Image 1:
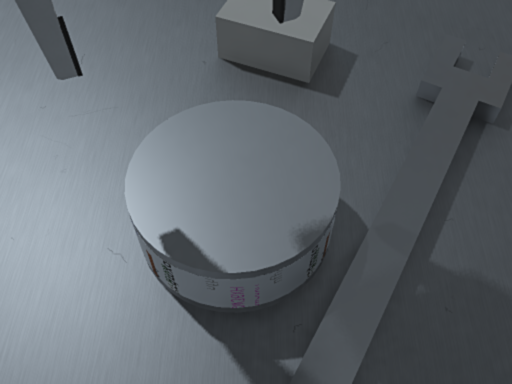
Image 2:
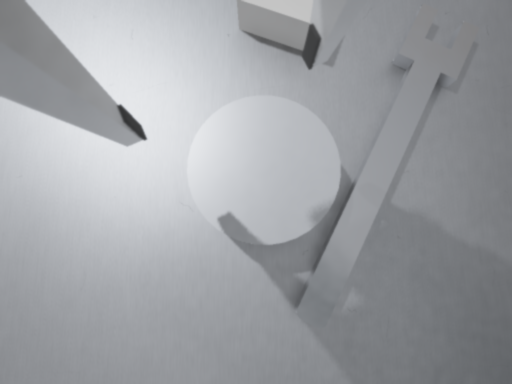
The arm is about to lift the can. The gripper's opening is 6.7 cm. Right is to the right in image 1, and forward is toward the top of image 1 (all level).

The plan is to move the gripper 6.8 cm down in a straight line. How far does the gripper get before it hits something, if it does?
About 5.3 cm
